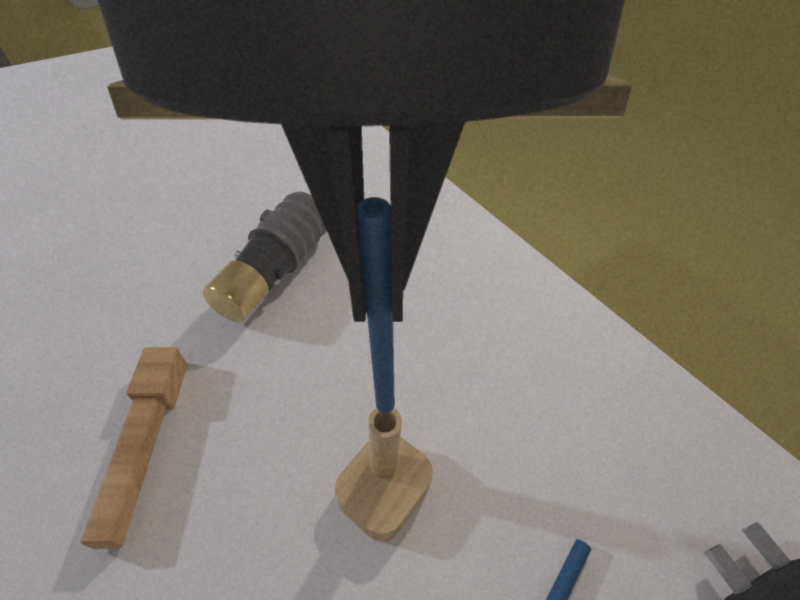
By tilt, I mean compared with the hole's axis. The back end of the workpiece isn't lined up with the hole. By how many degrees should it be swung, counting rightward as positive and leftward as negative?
+2.2°

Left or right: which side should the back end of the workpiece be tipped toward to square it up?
Right

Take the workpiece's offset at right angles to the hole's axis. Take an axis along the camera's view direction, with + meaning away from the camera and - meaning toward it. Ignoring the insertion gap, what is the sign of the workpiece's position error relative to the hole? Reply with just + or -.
+

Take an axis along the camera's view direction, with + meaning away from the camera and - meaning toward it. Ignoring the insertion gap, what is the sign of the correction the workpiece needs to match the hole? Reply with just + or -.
-
